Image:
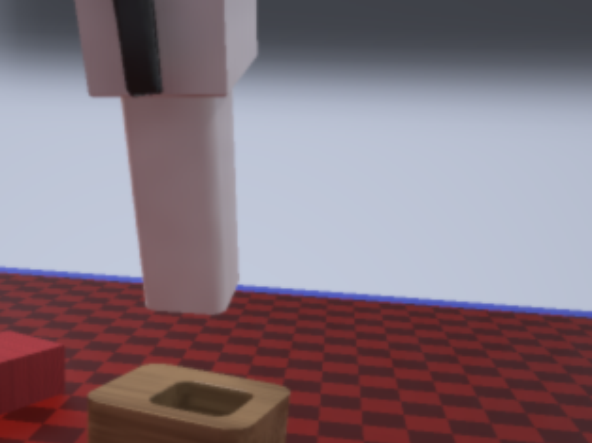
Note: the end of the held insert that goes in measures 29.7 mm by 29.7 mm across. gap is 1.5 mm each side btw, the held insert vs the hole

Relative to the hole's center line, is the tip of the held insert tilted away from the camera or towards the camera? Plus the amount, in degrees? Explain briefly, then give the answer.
If it were straight, the held insert would be seen about 78° from end-on
It's seen about 62° from end-on
Its top leans 78 - 62 = 16° towards the camera, so its tip points away from the camera
Final answer: 16° away
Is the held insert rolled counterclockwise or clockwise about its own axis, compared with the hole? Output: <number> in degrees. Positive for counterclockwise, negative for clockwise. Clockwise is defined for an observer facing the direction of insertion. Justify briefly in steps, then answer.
Across its tip, its midline runs from (154,289) to (233,294)
Matched to the hole, that would run from (157,286) to (230,298)
So it's rolled about 10° counterclockwise
Final answer: 10
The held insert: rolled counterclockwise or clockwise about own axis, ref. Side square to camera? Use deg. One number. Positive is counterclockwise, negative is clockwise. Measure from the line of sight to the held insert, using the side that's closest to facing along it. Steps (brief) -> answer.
Across its tip, its midline runs from (154,289) to (233,294)
Square to the camera, that would run from (152,295) to (233,288)
So it's rolled about 17° clockwise
Final answer: -17
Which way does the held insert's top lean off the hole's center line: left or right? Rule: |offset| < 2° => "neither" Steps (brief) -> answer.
Tip at (193,291)
50 mm back along its center line: (182,154)
If it were straight, that would be at (199,145)
The difference has a component of 16.0 px left
At about 3.02 px/mm, that's 16.0 / 3.02 = 5.3 mm
Its top leans asin(5.3 / 50) = 6° that way, so its tip points right
Final answer: left
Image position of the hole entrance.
(202,397)
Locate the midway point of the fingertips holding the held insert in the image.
(172,98)
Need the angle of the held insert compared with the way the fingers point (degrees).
19
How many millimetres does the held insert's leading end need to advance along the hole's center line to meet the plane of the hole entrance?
39.4 mm
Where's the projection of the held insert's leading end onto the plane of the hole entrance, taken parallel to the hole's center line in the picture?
(188,394)
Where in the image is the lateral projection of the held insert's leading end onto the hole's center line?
(207,293)
